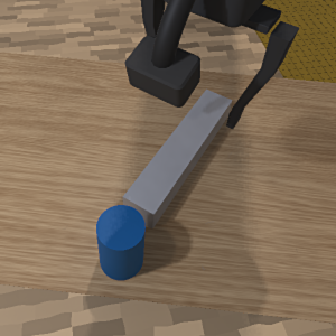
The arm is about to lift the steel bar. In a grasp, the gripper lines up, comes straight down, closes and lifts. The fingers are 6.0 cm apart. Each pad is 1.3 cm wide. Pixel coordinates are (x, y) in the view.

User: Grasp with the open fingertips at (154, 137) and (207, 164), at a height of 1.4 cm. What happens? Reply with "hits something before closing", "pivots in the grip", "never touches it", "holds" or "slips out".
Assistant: holds
